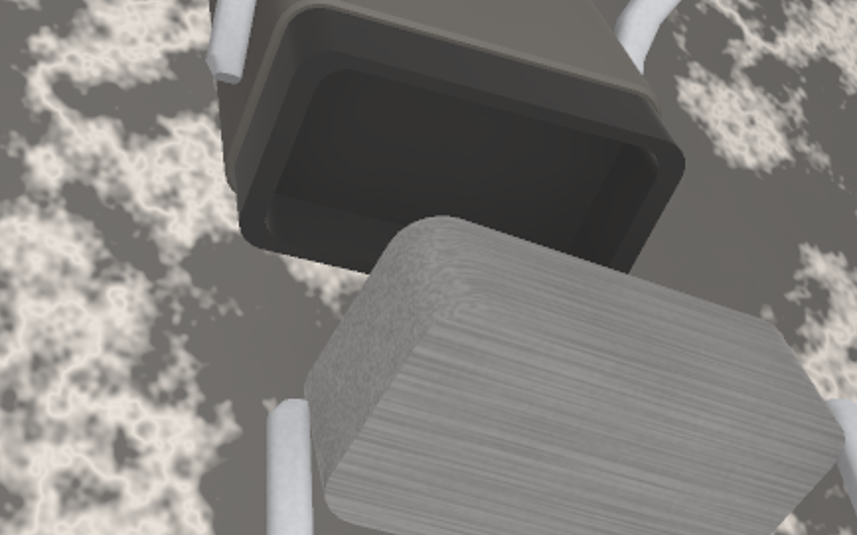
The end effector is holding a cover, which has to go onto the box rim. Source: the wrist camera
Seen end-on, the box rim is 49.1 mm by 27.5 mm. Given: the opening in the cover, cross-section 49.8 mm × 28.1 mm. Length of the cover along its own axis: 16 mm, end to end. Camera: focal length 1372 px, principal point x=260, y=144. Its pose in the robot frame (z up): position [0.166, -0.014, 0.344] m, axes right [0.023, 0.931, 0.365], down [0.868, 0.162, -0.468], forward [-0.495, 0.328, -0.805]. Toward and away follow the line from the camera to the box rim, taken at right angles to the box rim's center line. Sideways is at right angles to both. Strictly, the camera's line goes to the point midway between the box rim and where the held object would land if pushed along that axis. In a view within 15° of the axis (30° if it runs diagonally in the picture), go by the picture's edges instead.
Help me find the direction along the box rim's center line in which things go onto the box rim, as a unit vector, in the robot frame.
[-0.86, 0.14, -0.48]
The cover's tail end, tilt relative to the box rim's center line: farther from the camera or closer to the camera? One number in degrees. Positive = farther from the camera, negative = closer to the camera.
4
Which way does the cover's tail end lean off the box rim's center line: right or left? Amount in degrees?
1 degree right
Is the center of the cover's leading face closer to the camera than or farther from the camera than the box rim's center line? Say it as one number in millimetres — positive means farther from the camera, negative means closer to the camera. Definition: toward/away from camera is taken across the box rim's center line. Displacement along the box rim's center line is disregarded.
17.0
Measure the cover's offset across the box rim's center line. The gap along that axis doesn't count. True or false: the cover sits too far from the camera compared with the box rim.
True
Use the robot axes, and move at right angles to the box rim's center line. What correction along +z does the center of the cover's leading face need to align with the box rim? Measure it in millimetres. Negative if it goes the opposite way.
9.5
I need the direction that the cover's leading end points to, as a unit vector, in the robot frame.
[-0.89, 0.08, -0.46]
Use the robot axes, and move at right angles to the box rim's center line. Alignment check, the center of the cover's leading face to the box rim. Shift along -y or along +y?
-y
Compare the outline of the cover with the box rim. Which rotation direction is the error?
Clockwise
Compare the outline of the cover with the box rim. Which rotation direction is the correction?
Counterclockwise
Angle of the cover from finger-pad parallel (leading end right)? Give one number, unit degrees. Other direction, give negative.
-7
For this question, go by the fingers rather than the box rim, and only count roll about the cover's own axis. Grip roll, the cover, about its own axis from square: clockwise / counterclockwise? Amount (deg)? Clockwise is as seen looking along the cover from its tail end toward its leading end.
26 degrees clockwise
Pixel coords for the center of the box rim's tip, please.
x=462, y=195
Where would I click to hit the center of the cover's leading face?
x=546, y=367
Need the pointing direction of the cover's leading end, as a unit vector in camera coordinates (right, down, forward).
[-0.11, -0.54, 0.83]
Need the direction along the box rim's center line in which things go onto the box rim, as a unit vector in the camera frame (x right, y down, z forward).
[-0.07, -0.50, 0.86]
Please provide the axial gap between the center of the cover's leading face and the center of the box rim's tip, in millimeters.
13.9
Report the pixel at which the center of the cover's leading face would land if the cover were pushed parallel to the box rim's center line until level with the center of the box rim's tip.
x=518, y=295
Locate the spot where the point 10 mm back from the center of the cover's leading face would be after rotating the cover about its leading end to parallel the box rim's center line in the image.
x=568, y=426
